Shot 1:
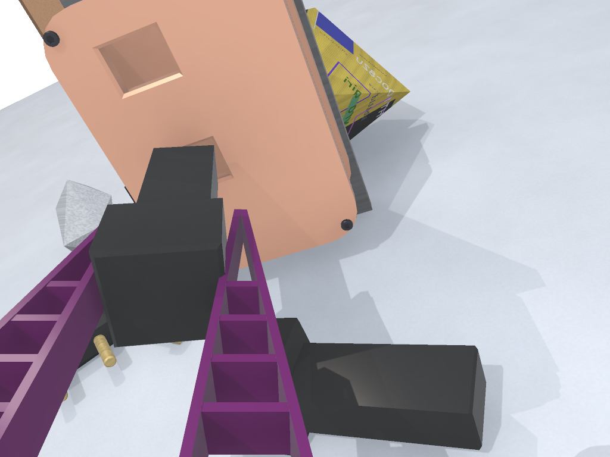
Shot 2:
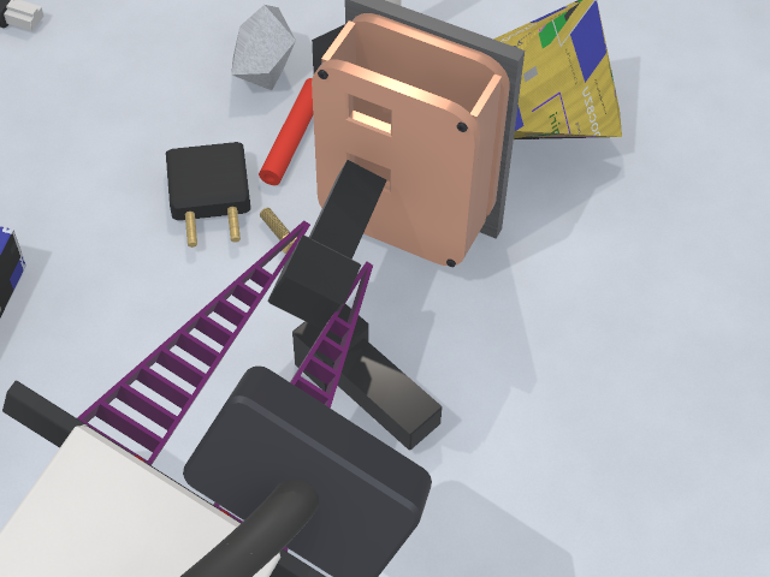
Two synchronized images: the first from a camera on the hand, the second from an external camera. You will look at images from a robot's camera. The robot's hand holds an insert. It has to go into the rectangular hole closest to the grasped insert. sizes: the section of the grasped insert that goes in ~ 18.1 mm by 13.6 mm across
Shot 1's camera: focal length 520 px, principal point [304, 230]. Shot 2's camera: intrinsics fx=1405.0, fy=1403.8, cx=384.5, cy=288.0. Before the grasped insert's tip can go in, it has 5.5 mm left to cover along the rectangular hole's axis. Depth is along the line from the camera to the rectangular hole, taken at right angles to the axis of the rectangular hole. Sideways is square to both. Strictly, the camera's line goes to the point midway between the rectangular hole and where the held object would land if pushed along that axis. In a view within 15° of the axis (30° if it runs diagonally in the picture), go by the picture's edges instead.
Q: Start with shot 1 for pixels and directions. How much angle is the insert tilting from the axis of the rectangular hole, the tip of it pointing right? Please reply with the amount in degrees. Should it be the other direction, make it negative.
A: -5.3
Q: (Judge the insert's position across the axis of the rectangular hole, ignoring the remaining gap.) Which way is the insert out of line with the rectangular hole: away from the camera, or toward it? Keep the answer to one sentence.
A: It is out of line toward the camera.
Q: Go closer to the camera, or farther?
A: Farther.
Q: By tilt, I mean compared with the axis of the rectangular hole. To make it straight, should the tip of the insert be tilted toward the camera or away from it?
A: The tip should be tilted 5.0° toward the camera.
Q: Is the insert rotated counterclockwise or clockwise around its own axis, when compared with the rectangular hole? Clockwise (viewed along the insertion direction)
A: clockwise
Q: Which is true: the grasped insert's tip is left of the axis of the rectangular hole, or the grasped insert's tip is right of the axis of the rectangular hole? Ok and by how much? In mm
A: left, 2 mm
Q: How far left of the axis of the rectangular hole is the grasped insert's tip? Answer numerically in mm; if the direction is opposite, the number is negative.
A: 2
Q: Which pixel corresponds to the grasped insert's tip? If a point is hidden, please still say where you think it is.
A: [186, 166]
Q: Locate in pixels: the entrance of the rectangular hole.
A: [194, 167]
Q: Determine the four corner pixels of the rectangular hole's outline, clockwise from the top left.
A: [159, 157], [211, 139], [230, 176], [179, 193]
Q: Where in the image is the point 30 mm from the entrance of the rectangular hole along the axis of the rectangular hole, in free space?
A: [176, 217]
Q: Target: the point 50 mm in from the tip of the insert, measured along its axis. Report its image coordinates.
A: [172, 256]
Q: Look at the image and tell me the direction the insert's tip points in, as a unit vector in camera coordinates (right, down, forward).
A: [-0.12, -0.52, 0.84]
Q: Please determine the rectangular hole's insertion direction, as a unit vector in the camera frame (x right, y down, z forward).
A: [0.00, -0.56, 0.83]
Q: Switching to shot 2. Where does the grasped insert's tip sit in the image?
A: [362, 177]
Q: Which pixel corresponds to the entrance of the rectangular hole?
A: [368, 173]
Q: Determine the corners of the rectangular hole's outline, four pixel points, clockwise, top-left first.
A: [348, 154], [388, 170], [388, 191], [348, 176]
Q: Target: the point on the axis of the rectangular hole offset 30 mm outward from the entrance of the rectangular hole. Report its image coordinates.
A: [334, 225]
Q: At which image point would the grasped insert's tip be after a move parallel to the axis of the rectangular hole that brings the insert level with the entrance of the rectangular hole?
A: [368, 167]
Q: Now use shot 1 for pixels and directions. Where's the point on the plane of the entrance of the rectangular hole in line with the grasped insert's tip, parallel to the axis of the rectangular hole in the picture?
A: [190, 158]
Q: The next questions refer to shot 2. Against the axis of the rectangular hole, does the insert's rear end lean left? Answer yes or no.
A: no
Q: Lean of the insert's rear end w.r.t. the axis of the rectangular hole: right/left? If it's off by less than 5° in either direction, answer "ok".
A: right
